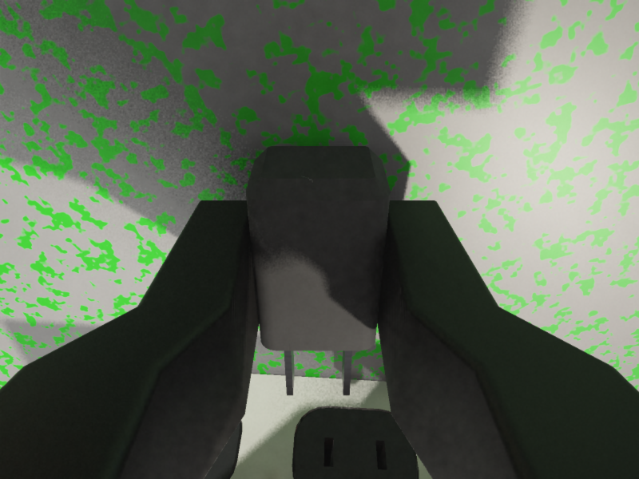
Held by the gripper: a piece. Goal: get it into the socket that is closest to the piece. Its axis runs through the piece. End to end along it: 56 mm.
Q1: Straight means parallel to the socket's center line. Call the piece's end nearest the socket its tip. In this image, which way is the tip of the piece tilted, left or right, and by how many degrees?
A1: Right, 4 degrees

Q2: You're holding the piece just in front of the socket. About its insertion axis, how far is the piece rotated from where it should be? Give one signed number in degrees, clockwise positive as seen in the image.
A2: -2°

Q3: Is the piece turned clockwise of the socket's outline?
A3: No.

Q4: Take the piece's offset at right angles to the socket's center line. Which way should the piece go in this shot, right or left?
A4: It should go right.

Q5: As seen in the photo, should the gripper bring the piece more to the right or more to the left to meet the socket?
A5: It should bring it more to the right.

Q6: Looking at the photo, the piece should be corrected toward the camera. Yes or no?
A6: Yes

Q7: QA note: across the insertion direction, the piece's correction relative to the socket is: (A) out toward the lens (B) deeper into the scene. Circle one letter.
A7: A

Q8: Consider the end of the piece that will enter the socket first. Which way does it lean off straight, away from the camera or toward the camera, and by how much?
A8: Toward the camera, 4°

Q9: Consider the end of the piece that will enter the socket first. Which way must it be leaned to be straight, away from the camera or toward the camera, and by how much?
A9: Away from the camera, 4°
